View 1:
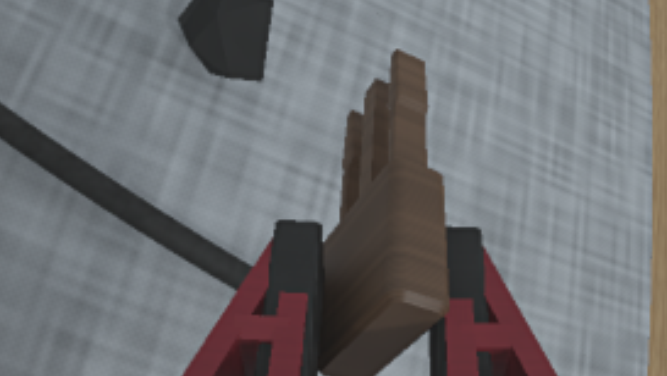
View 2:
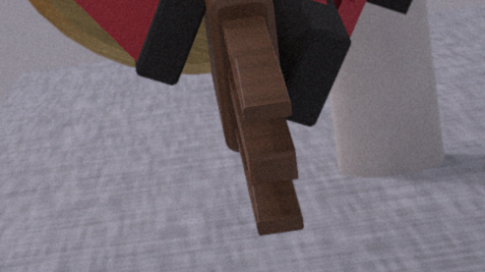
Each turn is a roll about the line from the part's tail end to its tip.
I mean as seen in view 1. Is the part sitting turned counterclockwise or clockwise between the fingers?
Clockwise
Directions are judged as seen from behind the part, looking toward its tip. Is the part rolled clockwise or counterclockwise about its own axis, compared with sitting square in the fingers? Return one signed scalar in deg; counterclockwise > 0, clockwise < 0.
-27.3
